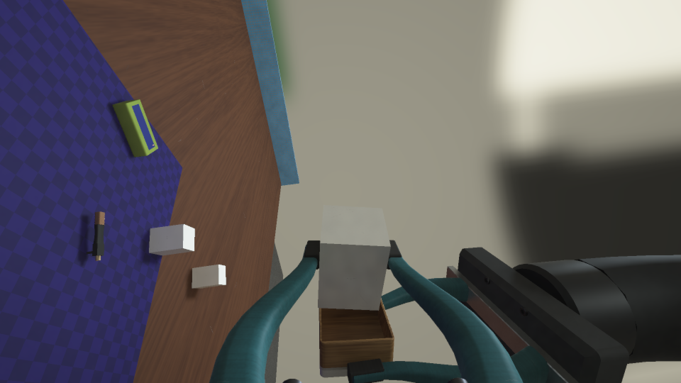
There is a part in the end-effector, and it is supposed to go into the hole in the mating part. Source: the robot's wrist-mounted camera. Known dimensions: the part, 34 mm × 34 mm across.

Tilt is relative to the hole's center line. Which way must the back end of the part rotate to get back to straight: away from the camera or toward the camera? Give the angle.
Away from the camera, 15°

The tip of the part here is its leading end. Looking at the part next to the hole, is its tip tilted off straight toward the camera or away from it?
Its tip is tilted off away from the camera.

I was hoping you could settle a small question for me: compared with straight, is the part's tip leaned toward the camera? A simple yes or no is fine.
No

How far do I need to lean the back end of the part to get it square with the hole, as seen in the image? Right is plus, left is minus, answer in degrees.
-4°

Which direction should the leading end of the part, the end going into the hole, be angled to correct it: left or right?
right

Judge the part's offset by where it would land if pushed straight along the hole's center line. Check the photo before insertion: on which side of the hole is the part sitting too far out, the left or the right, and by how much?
The left, 3.6 mm

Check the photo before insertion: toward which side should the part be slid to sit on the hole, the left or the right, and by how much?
The right, 3.6 mm

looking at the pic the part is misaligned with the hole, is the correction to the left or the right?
to the right

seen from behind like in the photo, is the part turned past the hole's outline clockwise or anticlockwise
clockwise

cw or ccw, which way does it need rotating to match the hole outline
ccw

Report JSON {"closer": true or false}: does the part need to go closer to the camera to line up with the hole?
{"closer": true}

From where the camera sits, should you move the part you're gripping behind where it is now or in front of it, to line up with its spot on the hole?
In front

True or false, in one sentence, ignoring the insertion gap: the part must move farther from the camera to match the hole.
False, it must not move farther from the camera.
